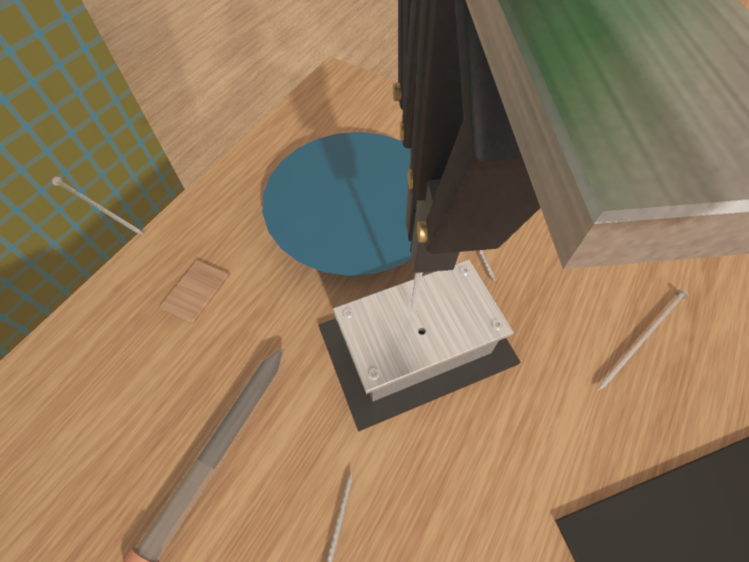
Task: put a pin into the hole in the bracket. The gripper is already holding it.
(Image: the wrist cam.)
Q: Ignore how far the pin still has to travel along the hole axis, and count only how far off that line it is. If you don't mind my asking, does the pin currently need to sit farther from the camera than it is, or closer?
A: closer
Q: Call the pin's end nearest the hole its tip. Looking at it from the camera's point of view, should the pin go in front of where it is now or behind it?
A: front
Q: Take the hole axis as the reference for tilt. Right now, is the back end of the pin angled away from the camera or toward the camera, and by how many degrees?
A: Toward the camera, 4 degrees
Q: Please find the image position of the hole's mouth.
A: (421,331)
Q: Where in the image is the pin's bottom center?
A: (412,312)
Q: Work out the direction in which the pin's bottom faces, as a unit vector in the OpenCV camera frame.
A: [0.02, 0.43, 0.90]
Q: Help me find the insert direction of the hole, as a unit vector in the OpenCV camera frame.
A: [0.00, 0.50, 0.86]
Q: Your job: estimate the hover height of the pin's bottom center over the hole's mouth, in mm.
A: 2.5 mm
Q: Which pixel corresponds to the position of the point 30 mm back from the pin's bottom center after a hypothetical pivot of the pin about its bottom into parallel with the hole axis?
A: (417,277)
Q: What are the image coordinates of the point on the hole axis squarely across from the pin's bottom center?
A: (422,328)
